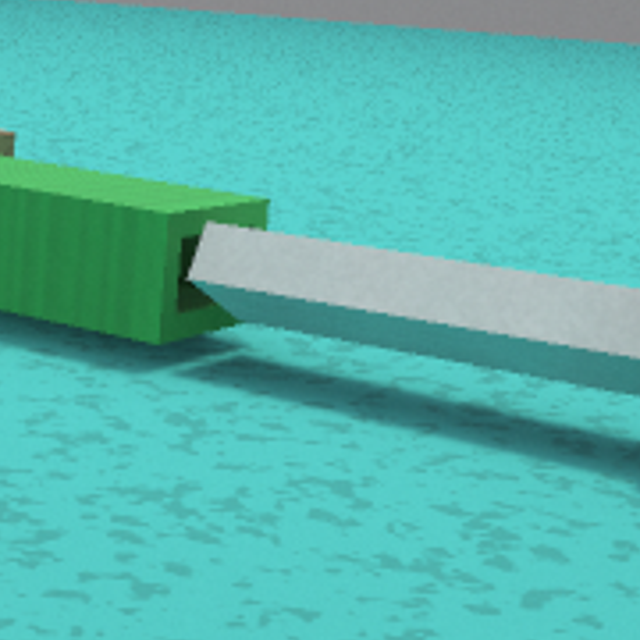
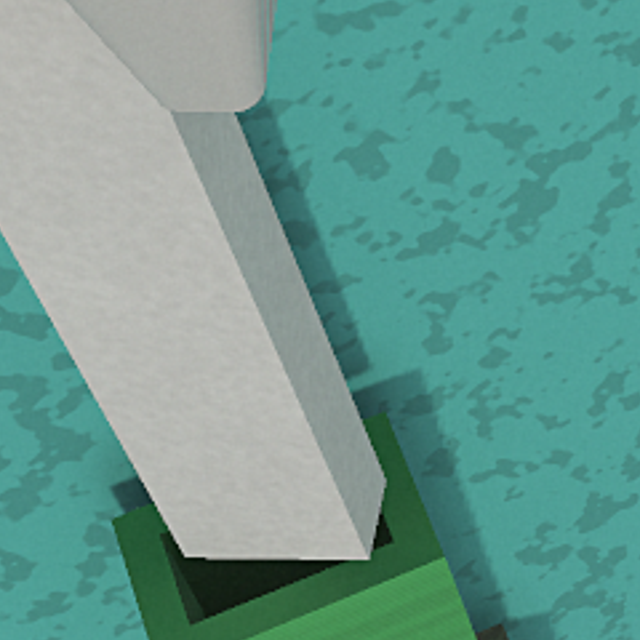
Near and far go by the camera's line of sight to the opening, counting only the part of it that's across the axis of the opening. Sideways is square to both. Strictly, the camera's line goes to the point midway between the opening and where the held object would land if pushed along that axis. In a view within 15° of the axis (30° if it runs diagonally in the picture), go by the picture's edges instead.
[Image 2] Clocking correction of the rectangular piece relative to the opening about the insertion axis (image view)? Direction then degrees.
CCW 28 deg
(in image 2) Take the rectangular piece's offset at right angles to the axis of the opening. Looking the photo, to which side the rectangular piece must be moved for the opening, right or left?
Left
